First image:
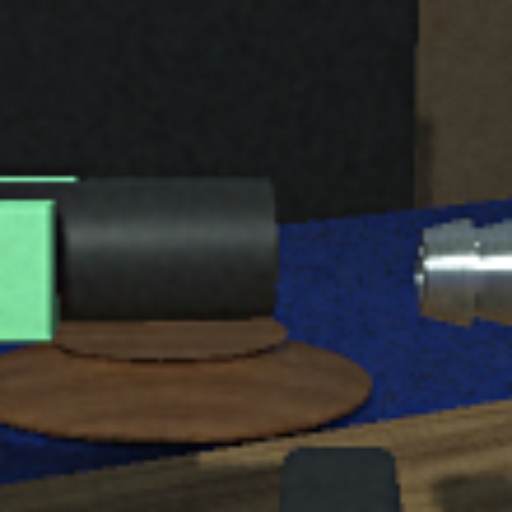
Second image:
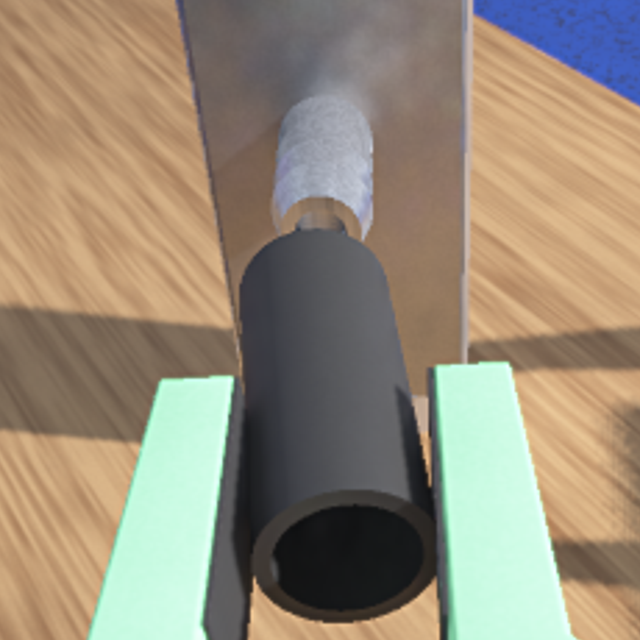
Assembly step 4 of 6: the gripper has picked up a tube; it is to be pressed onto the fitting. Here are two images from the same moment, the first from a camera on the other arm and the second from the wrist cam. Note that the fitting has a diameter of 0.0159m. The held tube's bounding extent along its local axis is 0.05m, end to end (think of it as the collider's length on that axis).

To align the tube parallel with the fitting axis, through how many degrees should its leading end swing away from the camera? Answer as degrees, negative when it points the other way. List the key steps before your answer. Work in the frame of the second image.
If it were straight, the tube would be seen about 33° from end-on
It's seen about 33° from end-on
Its rear end leans 33 - 33 = 0°
Answer: 0
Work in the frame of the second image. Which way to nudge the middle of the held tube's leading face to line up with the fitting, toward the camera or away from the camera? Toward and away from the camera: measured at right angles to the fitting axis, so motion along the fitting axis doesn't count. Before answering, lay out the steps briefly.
The second image: leading end at [314, 296], fitting at [321, 234]
The first image: leading end at [269, 248], fitting at [420, 272]
Let g be the gap along the axis, d the offset away from the second image's camera, and s the offset to the right in the second image
s ≈ -0.5 mm
In the second image it looks 8.1 mm out along the axis: 0.5 g + 0.87 d = 8.1
In the first image it looks 21.7 mm out along the axis: 0.99 g + 0.04 d - 0.12 s = 21.7
Solving: g = 22.0 mm, d = -3.3 mm
Answer: Away
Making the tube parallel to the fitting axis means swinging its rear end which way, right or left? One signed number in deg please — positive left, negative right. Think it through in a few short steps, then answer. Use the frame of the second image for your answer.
Leading end at [314, 296]
30 mm back along its center line: [332, 438]
If it were straight, that would be at [306, 440]
The difference has a component of 26.0 px right
At about 8.51 px/mm, that's 26.0 / 8.51 = 3.1 mm
Its rear end leans asin(3.1 / 30) = 6° that way, so its leading end points left
Answer: 6
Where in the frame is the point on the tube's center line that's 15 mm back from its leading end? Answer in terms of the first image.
[165, 250]
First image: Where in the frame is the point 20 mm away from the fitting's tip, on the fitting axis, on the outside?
[282, 271]
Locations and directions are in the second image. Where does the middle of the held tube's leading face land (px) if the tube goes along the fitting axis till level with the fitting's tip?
[318, 213]
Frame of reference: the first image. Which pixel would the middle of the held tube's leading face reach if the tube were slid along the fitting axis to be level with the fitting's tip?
[421, 249]
